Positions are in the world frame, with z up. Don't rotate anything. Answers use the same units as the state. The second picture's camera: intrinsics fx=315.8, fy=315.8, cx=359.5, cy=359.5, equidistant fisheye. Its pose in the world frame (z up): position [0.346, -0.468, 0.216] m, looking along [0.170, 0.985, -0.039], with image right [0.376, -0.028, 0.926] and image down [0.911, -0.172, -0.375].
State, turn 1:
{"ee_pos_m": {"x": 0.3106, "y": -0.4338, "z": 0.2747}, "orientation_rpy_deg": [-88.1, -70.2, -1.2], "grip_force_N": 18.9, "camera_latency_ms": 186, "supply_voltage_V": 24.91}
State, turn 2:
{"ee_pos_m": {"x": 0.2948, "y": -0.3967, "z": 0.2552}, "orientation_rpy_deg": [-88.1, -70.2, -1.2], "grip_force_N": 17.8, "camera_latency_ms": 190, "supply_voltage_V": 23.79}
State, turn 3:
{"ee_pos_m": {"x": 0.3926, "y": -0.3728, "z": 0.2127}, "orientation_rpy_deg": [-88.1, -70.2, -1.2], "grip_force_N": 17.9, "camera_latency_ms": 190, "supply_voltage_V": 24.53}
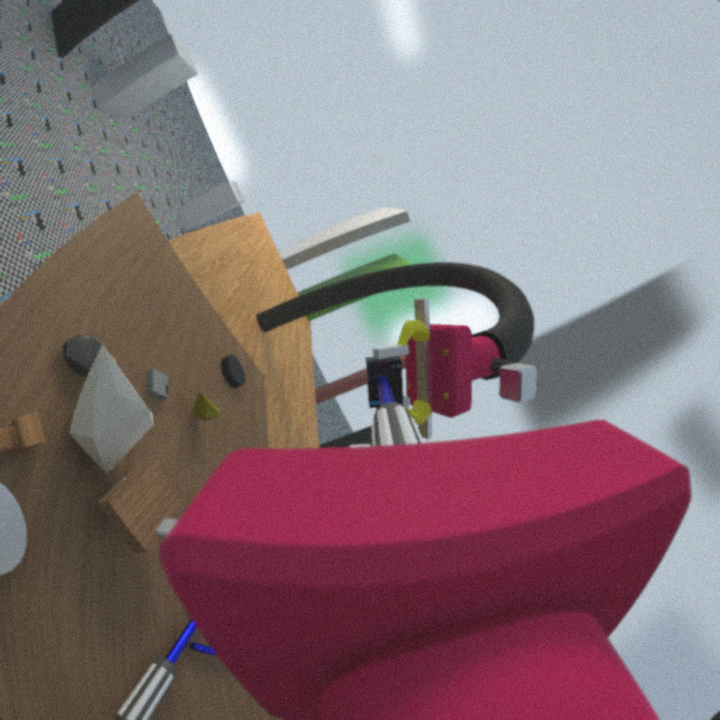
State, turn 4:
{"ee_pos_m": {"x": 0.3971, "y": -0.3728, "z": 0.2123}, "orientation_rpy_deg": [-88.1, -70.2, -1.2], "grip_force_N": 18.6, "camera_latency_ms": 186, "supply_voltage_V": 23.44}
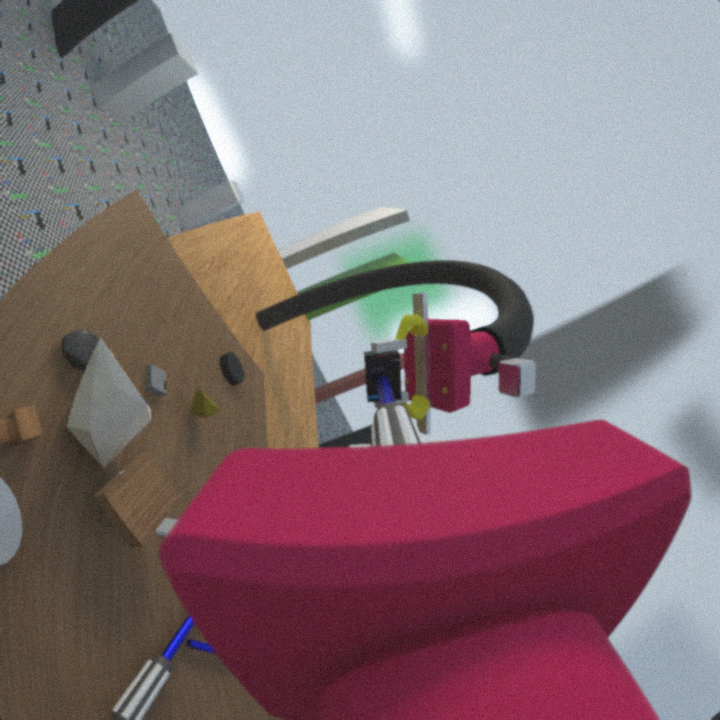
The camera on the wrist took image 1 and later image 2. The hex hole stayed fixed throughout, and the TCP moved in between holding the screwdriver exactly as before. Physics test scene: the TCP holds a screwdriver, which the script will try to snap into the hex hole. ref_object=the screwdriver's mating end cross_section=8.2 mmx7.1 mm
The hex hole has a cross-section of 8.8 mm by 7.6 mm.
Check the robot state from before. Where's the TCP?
{"x": 0.3971, "y": -0.3728, "z": 0.2123}

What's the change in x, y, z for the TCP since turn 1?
{"x": 0.0865, "y": 0.0610, "z": -0.0624}
